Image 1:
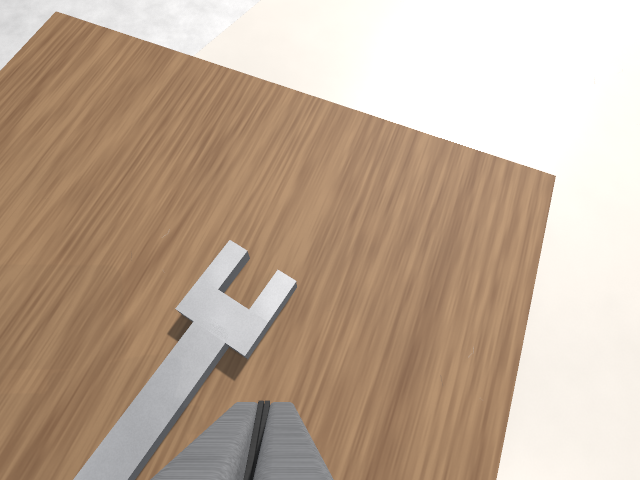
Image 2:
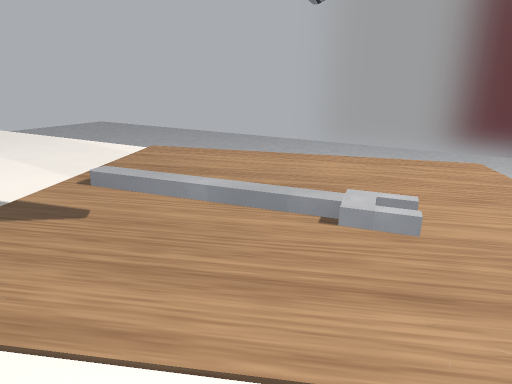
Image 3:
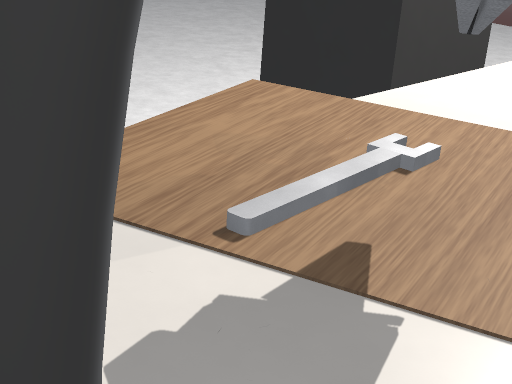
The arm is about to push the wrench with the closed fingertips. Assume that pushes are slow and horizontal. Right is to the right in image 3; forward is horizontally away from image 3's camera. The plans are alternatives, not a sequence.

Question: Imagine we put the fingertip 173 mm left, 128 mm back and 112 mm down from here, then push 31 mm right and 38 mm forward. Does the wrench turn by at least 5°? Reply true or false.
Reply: false

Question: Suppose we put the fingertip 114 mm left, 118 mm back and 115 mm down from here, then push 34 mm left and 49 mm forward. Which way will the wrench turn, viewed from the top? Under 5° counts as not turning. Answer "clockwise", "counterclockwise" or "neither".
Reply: clockwise

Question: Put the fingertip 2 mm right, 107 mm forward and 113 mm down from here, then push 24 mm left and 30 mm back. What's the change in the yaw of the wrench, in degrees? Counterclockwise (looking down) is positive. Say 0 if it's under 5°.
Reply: 0

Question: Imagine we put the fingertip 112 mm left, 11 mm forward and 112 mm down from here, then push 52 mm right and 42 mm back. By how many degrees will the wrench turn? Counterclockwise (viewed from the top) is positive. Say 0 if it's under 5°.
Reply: 25

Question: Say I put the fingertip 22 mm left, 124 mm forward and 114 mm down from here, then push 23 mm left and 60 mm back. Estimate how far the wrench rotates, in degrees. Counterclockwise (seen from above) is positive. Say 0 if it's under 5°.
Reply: 0
